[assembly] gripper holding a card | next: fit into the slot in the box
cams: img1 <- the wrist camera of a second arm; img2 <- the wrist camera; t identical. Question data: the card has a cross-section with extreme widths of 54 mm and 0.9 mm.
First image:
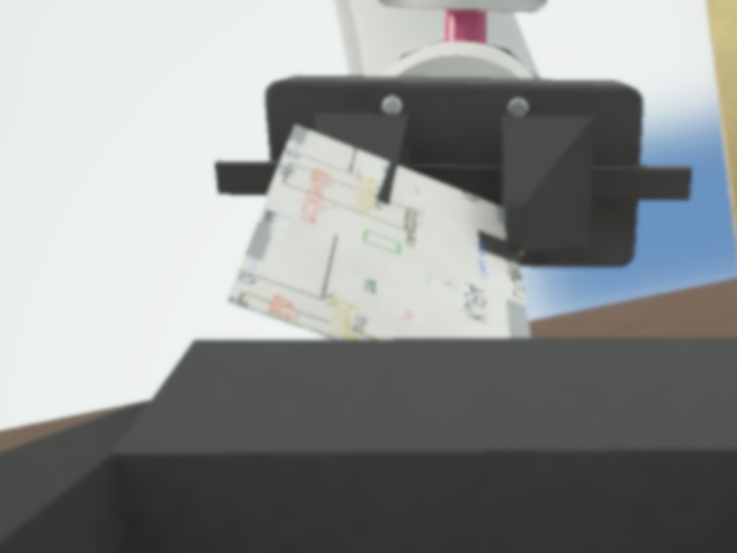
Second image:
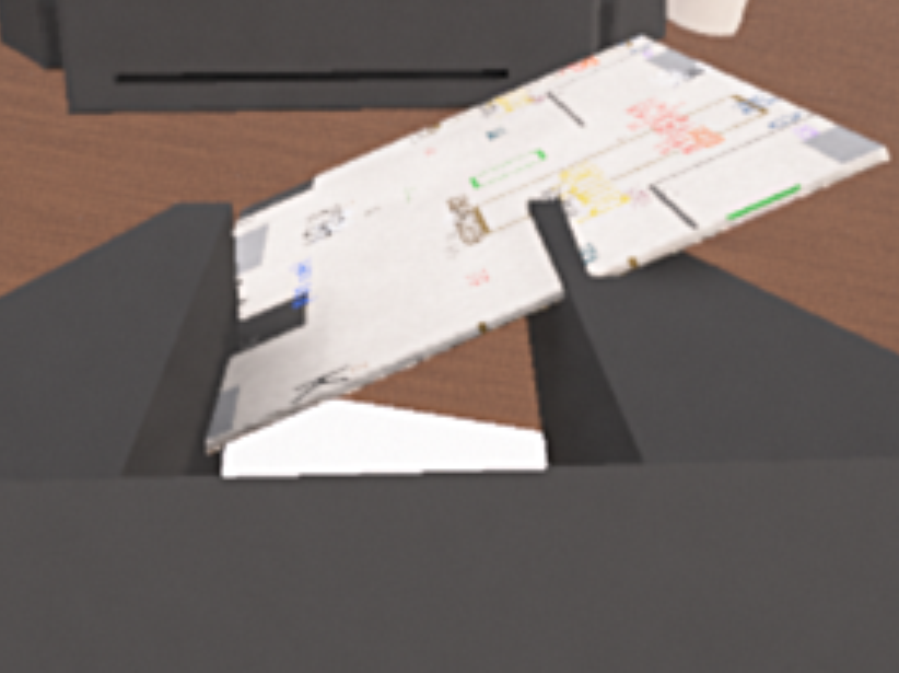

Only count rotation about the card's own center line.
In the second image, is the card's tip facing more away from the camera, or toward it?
away

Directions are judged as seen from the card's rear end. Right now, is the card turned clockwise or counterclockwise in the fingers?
counterclockwise

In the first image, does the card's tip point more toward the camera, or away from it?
toward

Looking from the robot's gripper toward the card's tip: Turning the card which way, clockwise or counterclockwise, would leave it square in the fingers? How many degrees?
23° clockwise

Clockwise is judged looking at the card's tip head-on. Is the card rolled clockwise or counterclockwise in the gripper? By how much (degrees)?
23° clockwise

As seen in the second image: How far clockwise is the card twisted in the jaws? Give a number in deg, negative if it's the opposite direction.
-23
